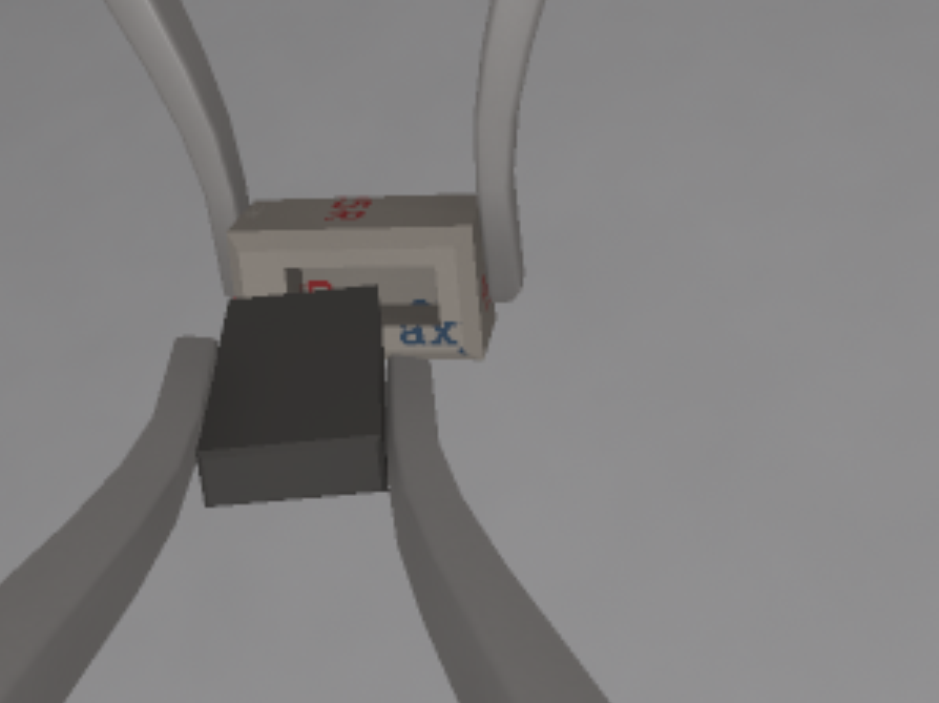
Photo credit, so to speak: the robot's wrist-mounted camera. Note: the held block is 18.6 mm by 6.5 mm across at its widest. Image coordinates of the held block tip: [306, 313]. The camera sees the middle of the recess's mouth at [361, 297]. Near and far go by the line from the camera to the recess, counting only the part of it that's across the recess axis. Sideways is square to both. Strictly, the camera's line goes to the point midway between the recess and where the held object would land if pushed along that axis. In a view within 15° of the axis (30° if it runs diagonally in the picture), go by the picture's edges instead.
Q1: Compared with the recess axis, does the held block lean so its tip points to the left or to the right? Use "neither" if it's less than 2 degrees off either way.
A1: Left
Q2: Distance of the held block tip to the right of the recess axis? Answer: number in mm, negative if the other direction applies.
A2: -5.1
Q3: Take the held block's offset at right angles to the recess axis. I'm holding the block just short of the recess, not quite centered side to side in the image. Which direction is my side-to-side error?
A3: Leftward.
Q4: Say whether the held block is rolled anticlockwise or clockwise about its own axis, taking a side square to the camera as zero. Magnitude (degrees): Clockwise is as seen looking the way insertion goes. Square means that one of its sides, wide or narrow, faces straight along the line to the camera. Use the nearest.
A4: 12 degrees anticlockwise
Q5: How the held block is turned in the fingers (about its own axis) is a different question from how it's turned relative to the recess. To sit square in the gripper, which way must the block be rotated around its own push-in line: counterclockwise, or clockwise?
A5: It must be rotated clockwise, by 12 degrees.
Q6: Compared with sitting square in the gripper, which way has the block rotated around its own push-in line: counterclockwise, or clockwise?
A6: It has rotated counterclockwise, by 12 degrees.
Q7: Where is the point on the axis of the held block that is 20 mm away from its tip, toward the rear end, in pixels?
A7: [298, 395]
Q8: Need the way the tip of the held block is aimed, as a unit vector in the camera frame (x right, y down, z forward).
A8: [0.03, -0.29, 0.96]
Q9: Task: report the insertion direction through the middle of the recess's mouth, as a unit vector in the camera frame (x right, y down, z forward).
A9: [0.25, -0.24, 0.94]
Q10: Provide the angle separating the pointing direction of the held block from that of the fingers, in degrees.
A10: 0
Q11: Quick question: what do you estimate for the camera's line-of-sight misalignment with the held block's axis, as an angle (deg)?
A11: 27
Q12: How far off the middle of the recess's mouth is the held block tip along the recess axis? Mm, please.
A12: 12.7 mm
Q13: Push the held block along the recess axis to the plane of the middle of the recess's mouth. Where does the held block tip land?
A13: [330, 275]
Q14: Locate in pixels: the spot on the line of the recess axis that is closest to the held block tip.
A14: [339, 336]
